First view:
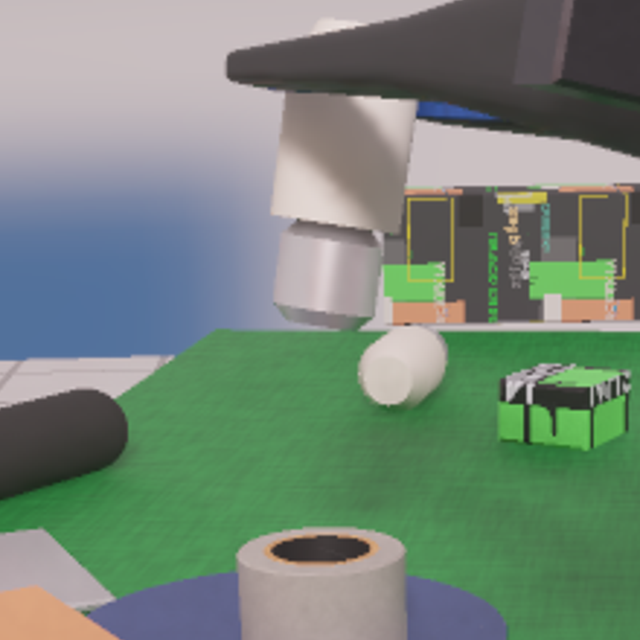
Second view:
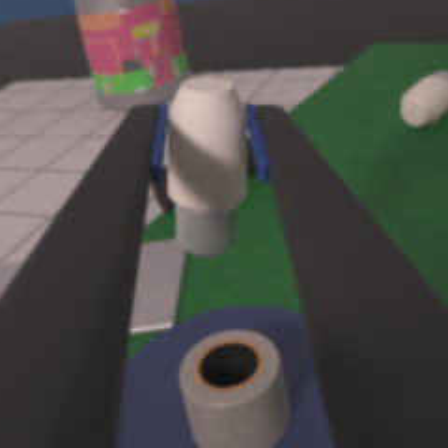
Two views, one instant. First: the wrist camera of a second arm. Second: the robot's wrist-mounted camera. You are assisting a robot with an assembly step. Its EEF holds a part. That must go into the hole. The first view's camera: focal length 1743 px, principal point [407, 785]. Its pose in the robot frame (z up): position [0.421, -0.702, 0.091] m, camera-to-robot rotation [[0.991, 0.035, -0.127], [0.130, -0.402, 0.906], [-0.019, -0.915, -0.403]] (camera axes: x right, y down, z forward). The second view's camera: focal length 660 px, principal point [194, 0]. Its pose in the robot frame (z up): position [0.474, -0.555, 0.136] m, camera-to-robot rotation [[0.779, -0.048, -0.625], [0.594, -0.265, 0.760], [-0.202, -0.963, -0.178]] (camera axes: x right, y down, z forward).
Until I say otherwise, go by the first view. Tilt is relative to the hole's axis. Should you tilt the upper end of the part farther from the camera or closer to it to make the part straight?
closer
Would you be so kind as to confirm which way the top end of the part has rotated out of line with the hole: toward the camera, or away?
Away
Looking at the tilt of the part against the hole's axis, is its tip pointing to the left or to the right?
Left
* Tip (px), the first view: [321, 325]
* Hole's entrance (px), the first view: [321, 549]
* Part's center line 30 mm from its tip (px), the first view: [350, 105]
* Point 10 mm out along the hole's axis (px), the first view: [318, 484]
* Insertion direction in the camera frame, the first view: [0.02, 0.91, 0.40]
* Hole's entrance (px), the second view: [228, 364]
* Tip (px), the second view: [206, 245]
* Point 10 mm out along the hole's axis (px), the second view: [221, 329]
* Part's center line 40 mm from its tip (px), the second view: [207, 85]
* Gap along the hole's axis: 33.4 mm
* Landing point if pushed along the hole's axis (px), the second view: [233, 365]
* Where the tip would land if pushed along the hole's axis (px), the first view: [330, 549]
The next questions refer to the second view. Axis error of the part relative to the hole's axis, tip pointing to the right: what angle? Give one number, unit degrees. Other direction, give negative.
-12
